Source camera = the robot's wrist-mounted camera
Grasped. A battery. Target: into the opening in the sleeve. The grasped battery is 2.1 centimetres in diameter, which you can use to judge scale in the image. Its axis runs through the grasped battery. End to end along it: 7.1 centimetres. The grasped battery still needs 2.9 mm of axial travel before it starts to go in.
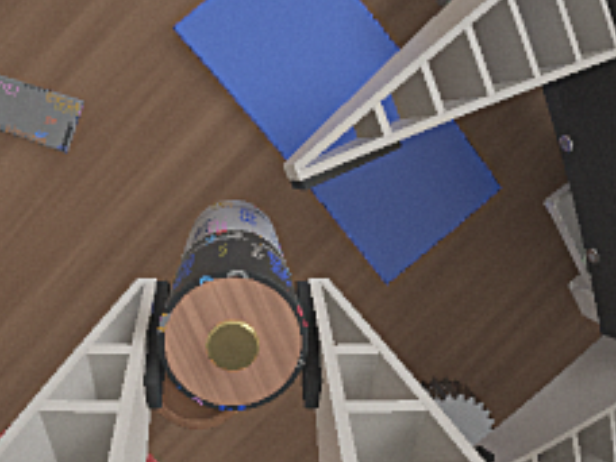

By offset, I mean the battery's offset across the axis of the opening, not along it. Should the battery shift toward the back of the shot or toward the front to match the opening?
Toward the back
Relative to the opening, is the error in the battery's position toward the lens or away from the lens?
Toward the lens
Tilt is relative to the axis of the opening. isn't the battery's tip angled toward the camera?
yes
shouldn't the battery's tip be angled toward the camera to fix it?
no
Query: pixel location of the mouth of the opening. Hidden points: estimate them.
(196, 384)
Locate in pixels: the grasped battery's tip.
(232, 242)
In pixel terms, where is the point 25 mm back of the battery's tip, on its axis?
(232, 266)
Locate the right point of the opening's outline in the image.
(237, 387)
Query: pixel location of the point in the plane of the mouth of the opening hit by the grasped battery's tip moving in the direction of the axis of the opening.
(232, 240)
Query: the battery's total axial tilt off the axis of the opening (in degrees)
2
